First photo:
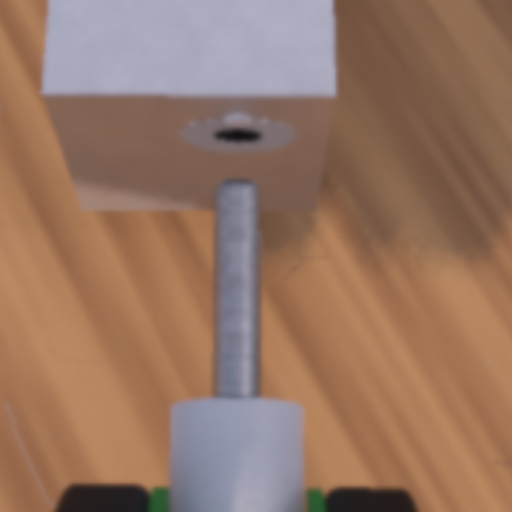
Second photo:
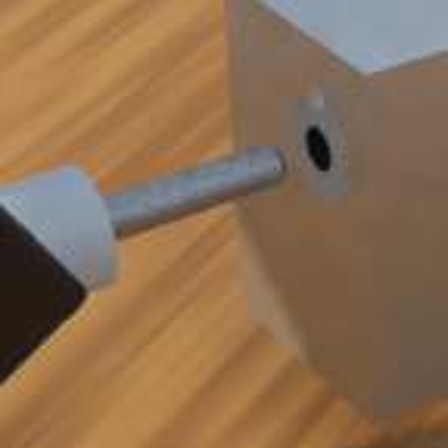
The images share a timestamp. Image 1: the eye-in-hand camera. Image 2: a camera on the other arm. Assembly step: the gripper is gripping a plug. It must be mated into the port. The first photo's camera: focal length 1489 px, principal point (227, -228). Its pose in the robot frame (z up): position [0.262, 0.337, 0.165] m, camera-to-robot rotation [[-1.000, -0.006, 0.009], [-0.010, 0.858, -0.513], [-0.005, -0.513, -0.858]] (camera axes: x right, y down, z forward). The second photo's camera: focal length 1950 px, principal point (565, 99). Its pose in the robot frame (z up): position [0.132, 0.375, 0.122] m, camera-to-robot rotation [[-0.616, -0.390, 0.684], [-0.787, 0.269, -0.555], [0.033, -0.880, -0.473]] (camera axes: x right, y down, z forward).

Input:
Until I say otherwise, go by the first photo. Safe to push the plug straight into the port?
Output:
Yes. It's lined up and straight, so push it straight in.
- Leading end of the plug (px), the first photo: (237, 183)
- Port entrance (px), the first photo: (237, 135)
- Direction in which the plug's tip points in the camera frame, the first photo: [0.01, -0.86, 0.51]
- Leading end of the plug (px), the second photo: (277, 162)
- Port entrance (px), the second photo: (318, 149)
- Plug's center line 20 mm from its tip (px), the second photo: (65, 233)
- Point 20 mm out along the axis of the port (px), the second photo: (112, 217)
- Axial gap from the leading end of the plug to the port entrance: 4.2 mm
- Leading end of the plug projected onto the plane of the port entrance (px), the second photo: (318, 148)
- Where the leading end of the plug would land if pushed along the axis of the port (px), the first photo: (237, 135)
